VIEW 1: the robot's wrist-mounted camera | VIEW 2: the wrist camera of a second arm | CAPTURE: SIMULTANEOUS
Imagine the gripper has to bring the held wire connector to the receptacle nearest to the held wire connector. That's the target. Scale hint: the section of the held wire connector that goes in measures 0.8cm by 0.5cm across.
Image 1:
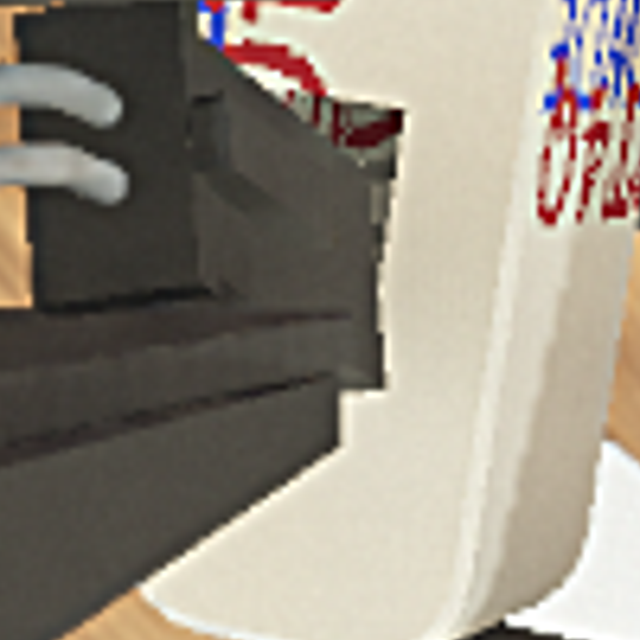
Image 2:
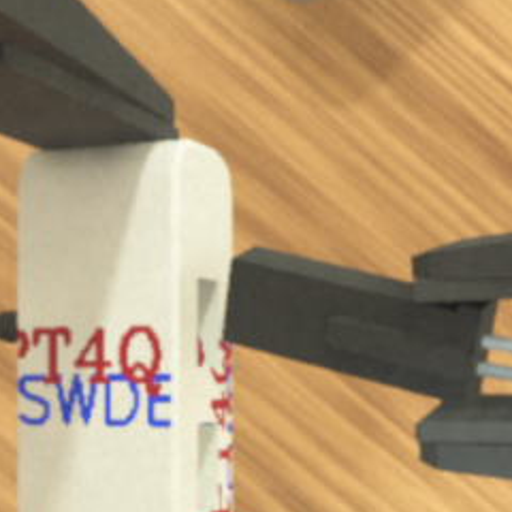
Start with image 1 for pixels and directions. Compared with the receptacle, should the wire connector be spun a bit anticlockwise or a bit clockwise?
clockwise
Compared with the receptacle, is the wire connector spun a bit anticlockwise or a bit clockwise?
anticlockwise
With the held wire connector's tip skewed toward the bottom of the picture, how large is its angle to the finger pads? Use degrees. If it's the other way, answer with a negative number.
+14
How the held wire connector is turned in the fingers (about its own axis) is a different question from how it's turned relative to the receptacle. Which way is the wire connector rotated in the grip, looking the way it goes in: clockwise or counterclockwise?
counterclockwise
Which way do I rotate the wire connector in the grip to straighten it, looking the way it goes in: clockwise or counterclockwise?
clockwise
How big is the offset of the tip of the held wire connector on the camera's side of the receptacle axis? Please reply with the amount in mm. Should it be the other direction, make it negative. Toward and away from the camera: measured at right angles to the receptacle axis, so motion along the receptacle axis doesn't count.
+0.4
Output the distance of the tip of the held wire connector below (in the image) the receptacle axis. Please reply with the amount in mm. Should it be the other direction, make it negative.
+2.9
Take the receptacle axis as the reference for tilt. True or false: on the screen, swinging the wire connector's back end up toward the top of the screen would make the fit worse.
True
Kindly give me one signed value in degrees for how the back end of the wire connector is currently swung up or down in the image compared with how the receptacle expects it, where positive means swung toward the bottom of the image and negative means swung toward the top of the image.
-14°
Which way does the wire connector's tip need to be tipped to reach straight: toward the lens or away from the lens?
Toward the lens, by 5°.
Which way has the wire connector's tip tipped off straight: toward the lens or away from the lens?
Away from the lens, by 5°.
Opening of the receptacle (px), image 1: [322, 208]
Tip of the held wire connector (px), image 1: [313, 290]
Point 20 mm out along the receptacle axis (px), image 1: [113, 231]
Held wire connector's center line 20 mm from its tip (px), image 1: [136, 167]
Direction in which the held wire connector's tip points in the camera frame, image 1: [0.33, 0.23, 0.92]
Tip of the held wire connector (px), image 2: [236, 292]
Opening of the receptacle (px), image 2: [208, 323]
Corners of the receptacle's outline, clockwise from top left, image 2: [197, 276], [218, 280], [218, 367], [197, 366]
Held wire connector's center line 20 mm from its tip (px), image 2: [447, 345]
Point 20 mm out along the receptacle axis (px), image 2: [421, 318]
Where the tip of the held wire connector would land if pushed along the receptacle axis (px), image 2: [203, 293]
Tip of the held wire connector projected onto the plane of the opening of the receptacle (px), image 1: [342, 285]
